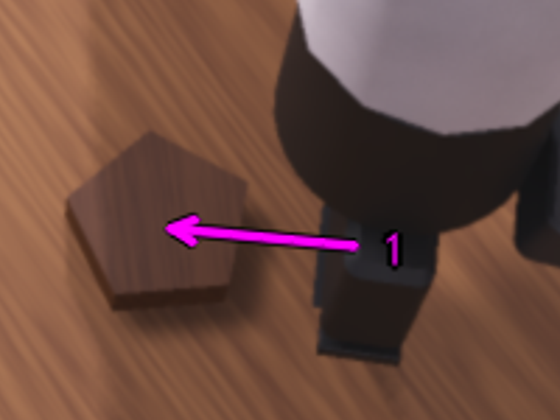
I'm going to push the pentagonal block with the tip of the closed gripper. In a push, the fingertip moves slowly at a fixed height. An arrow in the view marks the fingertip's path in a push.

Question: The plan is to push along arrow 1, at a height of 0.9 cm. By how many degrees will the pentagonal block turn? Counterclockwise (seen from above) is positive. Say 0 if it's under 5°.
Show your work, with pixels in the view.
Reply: The push goes from [354, 246] to [171, 228].
In the view, it goes mostly left.
The center of mass is at [159, 226].
The push's line passes through the center of mass.
Pushing left, through the center of mass, slides it with almost no turn.
Answer: 0
